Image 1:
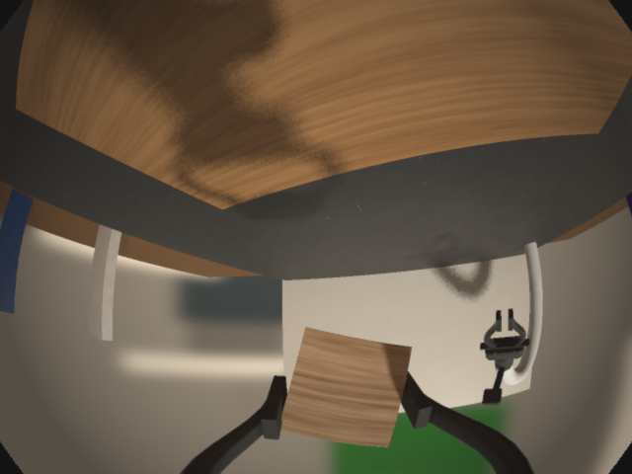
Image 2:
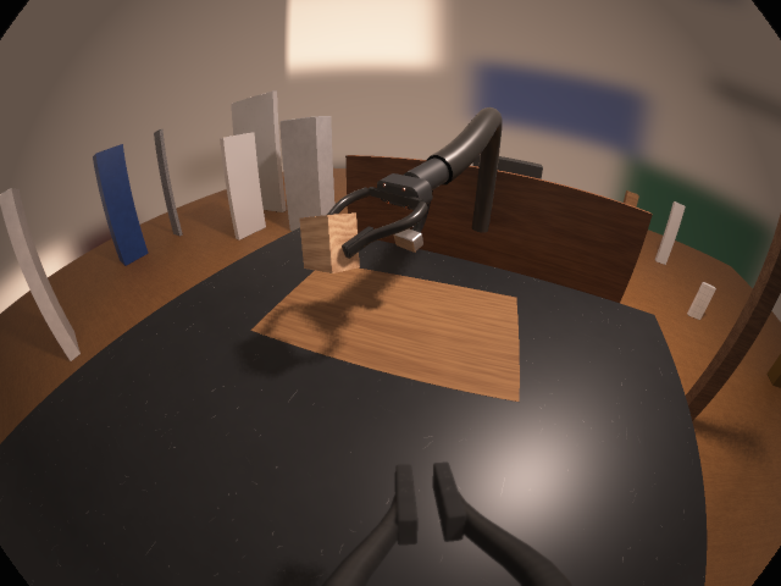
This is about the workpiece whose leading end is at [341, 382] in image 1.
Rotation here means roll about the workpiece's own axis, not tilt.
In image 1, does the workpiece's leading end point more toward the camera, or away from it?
away
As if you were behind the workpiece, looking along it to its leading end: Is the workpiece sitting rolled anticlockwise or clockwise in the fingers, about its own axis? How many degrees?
15° clockwise
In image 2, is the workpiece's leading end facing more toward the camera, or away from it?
toward
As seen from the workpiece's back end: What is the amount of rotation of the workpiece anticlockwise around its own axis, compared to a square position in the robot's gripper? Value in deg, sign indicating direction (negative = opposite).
-15
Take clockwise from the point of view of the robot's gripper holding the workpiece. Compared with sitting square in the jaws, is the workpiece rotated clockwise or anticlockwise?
clockwise
